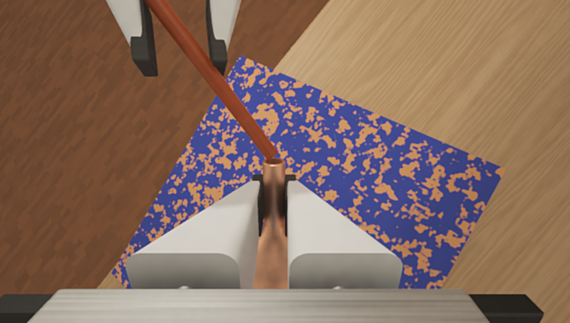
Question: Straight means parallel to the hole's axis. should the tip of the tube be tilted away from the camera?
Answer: no
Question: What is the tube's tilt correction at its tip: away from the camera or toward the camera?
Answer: The tip needs 6° toward the camera.
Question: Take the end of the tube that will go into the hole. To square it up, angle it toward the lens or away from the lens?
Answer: Toward the lens
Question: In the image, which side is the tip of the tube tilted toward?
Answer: Right
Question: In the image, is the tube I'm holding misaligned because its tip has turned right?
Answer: Yes
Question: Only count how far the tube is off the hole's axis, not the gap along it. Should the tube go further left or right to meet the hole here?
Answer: right
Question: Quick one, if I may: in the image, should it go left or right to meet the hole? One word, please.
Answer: right
